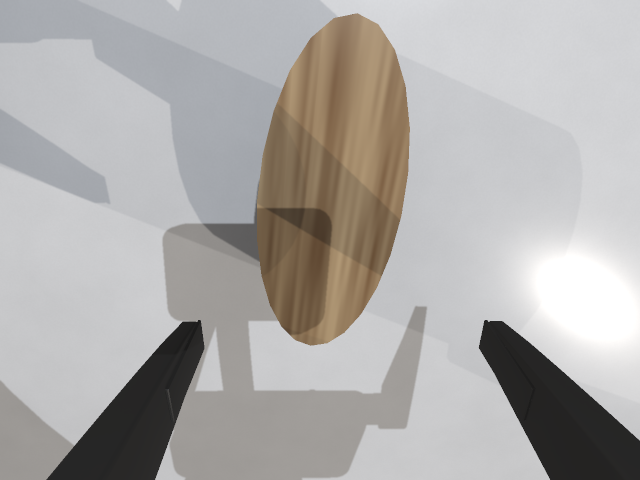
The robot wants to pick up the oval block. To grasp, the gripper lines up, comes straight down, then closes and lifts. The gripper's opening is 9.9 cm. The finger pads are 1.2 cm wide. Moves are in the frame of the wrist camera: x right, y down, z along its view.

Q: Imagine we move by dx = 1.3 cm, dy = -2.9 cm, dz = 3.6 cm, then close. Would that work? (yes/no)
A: yes

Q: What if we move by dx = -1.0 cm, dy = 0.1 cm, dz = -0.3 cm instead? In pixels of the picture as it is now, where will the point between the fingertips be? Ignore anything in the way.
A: (314, 338)

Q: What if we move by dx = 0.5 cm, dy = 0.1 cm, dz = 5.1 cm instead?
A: (347, 309)
